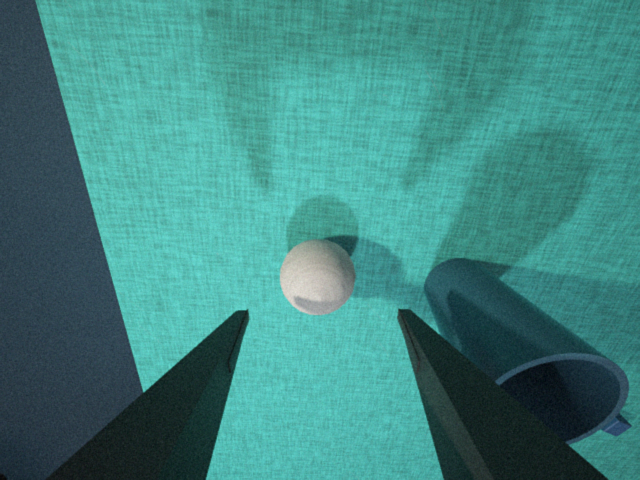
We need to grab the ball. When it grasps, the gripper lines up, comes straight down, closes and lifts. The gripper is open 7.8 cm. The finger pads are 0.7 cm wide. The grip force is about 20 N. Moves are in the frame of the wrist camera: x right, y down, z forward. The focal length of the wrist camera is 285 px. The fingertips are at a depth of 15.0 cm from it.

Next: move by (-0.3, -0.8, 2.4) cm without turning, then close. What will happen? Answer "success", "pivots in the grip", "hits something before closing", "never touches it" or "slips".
slips

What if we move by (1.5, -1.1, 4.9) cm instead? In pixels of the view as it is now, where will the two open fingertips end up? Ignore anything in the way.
(288, 280) and (399, 279)

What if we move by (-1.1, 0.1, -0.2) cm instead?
(227, 316) and (377, 315)

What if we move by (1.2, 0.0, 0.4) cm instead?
(272, 312) and (417, 311)

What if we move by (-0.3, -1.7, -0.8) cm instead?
(238, 283) and (395, 282)

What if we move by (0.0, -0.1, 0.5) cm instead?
(251, 309) and (394, 308)

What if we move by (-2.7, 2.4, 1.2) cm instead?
(207, 350) and (344, 349)

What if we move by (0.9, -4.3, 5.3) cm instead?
(279, 234) and (389, 233)

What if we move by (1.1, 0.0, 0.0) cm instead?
(269, 314) and (418, 313)
